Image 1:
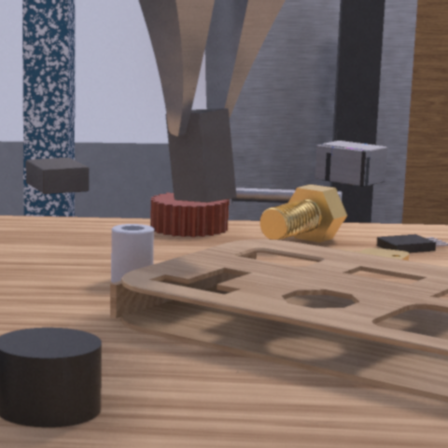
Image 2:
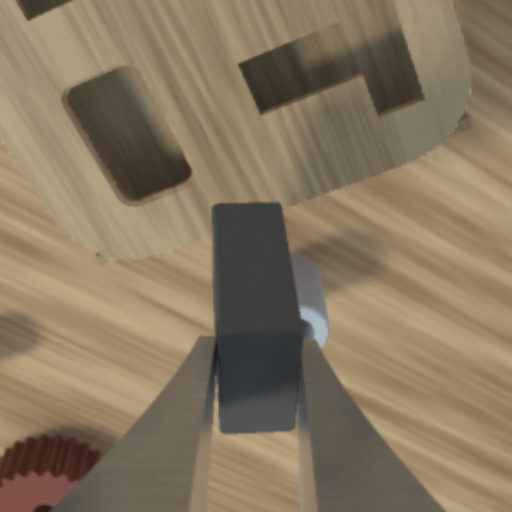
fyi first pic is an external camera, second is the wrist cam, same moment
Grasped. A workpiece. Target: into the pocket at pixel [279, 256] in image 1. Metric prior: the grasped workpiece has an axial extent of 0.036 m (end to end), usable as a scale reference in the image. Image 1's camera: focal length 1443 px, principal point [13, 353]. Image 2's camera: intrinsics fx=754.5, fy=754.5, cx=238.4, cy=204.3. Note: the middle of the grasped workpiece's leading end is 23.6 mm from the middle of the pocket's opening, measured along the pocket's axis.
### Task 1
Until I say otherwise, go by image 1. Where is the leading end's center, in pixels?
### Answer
[204, 198]
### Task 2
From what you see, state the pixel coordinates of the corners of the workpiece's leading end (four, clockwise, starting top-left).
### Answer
[172, 200], [202, 195], [238, 197], [207, 203]
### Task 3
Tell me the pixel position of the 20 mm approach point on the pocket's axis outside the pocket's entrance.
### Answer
[281, 208]
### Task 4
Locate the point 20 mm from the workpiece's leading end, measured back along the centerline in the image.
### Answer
[200, 149]
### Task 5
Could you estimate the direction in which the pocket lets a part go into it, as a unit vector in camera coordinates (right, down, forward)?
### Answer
[0.01, 0.96, 0.29]
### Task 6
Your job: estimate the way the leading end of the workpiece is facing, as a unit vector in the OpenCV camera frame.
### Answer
[0.12, 0.97, 0.20]
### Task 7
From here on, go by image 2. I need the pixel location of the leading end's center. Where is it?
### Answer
[245, 253]
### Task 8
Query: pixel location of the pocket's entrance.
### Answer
[130, 138]
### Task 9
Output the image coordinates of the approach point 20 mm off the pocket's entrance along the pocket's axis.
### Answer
[118, 179]
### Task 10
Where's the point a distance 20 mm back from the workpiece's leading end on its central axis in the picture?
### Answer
[252, 321]
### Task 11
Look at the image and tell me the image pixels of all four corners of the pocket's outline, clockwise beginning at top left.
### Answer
[60, 93], [134, 61], [196, 180], [127, 207]
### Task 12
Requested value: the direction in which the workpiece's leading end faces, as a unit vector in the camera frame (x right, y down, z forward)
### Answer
[-0.06, -0.61, 0.79]
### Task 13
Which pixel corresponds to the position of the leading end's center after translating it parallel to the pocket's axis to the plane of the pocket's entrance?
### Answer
[245, 198]
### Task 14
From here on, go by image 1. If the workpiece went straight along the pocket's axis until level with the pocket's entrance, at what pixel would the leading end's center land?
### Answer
[203, 255]
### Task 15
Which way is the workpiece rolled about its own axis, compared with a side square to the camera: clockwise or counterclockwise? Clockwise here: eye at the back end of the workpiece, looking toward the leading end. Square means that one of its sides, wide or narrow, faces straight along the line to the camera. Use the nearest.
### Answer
counterclockwise
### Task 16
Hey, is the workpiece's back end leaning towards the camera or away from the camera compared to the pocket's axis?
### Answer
away
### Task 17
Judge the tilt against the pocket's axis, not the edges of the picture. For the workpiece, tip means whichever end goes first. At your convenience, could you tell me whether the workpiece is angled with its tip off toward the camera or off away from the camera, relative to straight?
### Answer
Toward
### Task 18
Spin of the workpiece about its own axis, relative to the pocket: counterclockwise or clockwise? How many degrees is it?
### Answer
24° clockwise
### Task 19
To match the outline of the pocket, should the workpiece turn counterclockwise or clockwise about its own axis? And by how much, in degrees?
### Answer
24° counterclockwise
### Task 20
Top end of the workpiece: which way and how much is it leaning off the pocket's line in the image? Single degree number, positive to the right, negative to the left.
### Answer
-7°
